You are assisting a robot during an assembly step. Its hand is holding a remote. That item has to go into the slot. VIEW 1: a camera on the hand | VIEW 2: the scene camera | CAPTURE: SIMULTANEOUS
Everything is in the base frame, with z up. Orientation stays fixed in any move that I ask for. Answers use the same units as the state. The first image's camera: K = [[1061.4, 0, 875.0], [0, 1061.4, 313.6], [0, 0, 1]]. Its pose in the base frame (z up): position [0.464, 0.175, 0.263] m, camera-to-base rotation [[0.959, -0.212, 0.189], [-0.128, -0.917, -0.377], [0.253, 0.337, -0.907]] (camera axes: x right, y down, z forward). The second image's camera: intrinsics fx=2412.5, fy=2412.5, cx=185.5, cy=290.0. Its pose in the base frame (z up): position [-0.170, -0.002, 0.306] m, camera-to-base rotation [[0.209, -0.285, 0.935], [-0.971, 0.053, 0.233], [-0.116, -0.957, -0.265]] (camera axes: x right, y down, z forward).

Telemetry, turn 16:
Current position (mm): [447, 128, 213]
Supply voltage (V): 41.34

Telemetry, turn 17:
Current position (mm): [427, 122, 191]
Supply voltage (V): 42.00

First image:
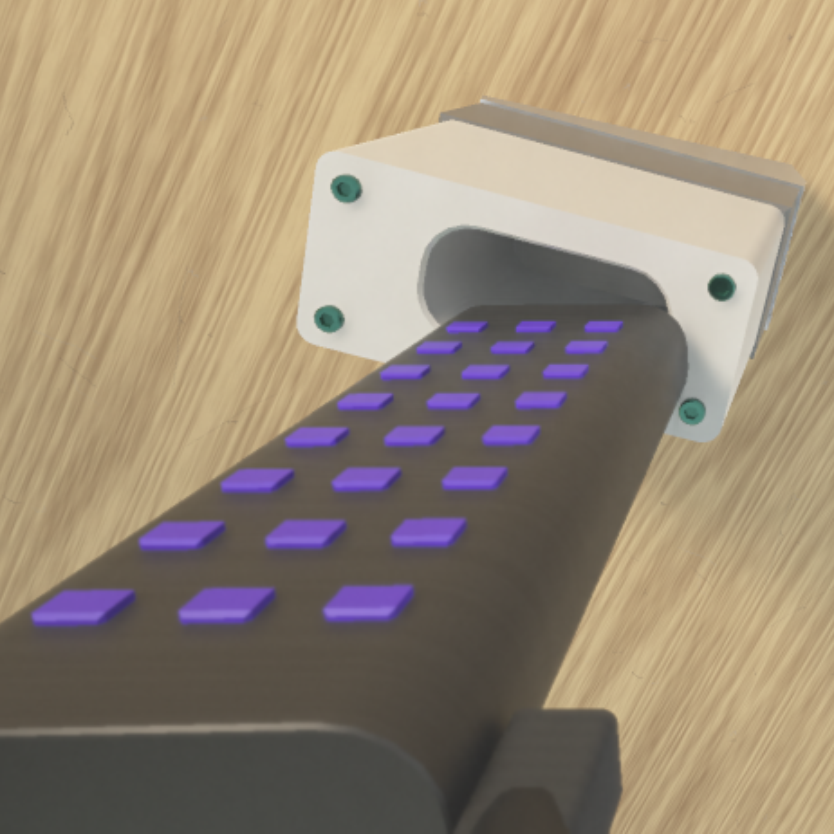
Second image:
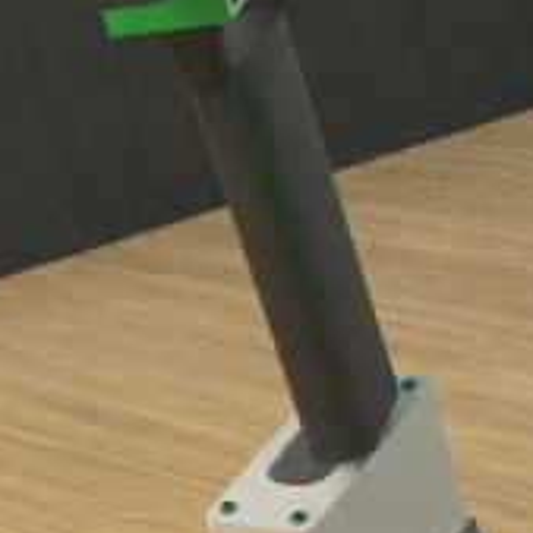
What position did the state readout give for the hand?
[427, 122, 191]
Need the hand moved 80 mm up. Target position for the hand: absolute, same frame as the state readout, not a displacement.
[427, 122, 271]
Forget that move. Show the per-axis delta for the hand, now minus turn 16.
[-20, -6, -22]
